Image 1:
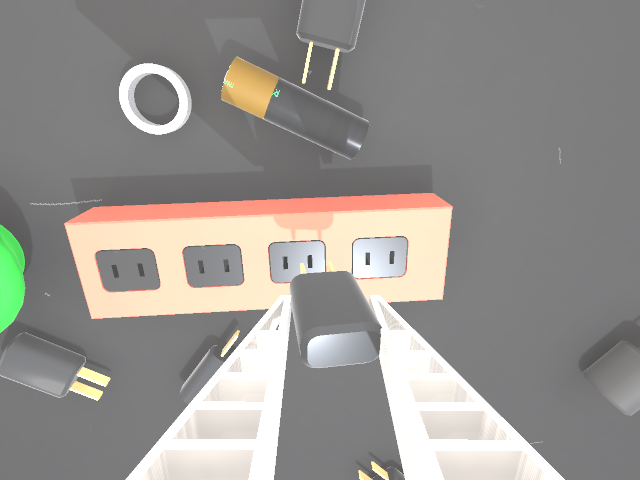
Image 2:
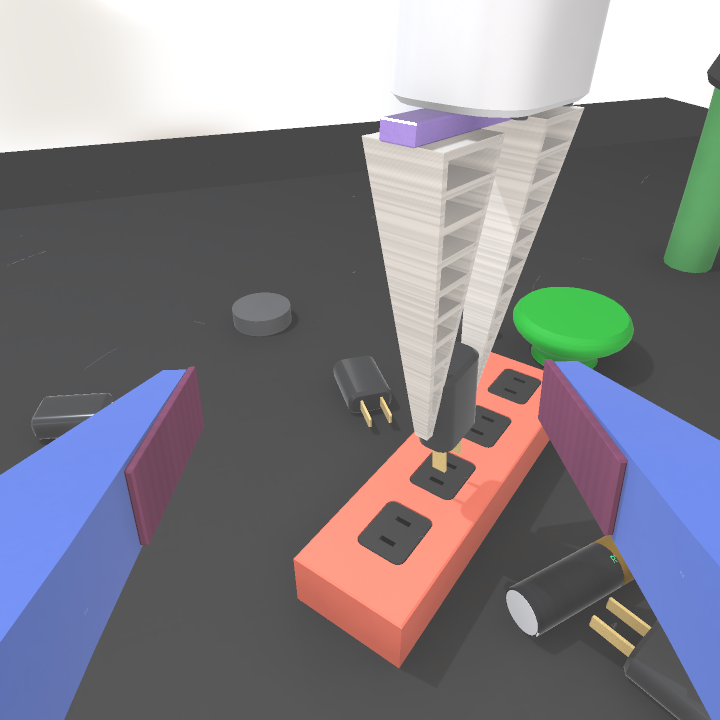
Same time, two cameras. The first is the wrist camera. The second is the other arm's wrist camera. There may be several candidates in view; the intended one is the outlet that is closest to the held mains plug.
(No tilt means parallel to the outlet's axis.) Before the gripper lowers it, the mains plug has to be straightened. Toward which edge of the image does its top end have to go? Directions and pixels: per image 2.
Right
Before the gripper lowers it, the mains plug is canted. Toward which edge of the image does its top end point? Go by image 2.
Left
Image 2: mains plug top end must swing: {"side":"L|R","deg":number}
{"side":"R","deg":4}
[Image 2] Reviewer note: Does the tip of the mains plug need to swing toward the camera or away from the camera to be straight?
The tip needs to swing 5° toward the camera.
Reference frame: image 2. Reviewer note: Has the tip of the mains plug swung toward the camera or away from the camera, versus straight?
The tip has swung 5° away from the camera.
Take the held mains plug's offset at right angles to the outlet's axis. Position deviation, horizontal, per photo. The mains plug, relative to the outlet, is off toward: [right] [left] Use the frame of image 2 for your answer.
Right
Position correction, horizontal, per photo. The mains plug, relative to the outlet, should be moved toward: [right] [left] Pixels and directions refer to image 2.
Left
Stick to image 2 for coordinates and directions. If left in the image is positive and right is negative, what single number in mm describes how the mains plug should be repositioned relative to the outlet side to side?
+1.0 mm
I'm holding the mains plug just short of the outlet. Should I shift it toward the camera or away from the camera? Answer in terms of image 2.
I should shift it away from the camera.
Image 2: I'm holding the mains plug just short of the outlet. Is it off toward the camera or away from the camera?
It's off toward the camera.
